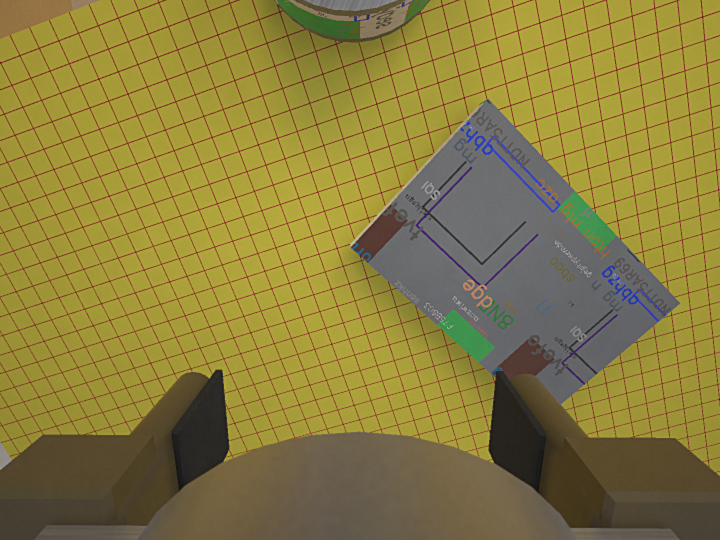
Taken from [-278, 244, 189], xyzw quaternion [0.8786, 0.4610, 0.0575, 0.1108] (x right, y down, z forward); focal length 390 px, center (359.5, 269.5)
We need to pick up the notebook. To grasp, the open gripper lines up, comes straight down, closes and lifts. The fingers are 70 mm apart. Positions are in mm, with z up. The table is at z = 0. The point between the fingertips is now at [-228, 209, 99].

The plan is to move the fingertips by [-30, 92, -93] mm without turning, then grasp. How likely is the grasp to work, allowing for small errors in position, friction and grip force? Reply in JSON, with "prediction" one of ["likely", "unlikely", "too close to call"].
{"prediction": "unlikely"}

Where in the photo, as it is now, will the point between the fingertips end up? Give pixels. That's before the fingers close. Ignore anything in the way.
[490, 134]

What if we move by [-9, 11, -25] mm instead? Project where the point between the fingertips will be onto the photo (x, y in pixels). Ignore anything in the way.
[372, 325]

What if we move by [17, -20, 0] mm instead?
[334, 489]

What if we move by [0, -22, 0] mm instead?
[293, 450]

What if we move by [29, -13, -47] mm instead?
[374, 407]

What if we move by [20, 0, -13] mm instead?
[396, 432]
